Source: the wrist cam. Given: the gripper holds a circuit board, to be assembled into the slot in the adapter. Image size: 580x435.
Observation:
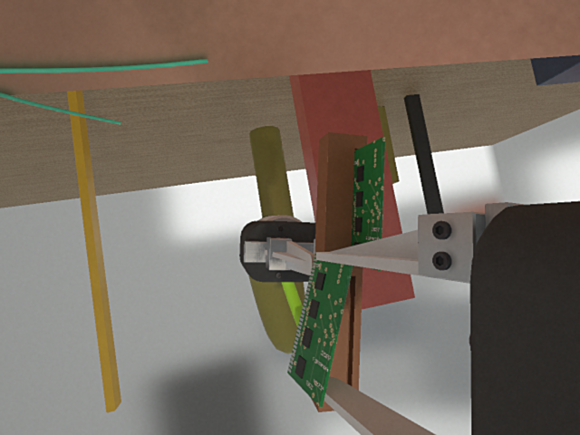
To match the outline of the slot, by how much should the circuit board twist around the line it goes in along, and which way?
Anticlockwise, 13°.

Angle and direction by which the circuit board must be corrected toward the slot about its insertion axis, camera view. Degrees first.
13° counterclockwise

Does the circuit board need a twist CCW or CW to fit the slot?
It needs a 13° twist CCW.

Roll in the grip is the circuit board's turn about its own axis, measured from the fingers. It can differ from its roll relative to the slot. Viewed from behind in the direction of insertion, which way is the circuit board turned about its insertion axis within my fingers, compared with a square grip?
Clockwise

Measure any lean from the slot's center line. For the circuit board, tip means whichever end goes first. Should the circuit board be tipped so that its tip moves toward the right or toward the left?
Its tip should move toward the right.

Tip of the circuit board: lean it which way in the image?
Right

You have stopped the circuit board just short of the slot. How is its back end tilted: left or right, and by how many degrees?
Right, 9°

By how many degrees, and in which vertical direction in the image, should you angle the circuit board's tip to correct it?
2° up

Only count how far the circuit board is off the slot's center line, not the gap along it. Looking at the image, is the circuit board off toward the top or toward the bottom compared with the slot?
It's off toward the top of the image.

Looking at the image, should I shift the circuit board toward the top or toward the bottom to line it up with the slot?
Shift it toward the bottom of the image.

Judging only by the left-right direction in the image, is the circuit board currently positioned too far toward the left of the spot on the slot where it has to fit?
Yes
